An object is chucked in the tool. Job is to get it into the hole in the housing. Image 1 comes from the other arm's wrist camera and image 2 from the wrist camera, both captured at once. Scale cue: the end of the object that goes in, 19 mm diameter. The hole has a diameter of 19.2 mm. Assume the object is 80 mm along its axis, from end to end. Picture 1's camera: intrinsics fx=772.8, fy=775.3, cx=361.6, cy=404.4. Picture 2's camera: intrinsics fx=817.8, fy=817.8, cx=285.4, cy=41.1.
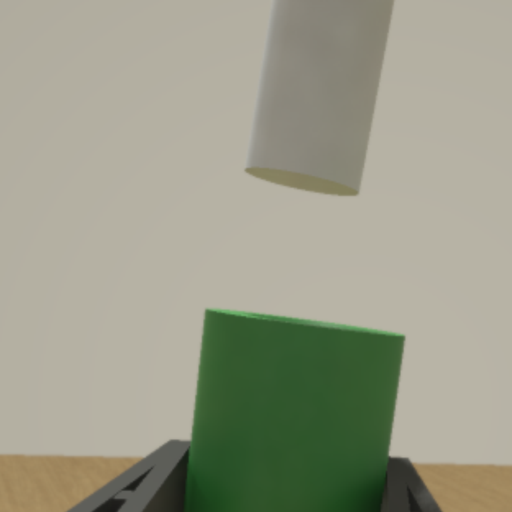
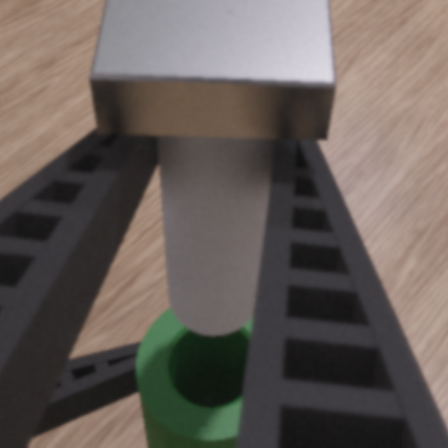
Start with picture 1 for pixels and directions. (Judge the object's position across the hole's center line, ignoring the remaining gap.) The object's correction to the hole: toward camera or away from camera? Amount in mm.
Toward camera, 2.2 mm.
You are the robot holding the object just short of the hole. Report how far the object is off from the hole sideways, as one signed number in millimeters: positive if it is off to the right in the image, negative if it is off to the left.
-3.5 mm
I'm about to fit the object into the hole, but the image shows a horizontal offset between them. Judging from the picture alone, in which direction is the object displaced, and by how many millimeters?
Left, 3.5 mm.
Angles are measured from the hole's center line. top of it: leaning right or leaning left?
right
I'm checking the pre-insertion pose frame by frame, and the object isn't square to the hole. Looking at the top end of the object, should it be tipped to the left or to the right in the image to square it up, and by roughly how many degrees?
To the left, about 3°
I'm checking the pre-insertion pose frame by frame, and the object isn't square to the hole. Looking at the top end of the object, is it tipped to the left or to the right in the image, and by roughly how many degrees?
To the right, about 3°
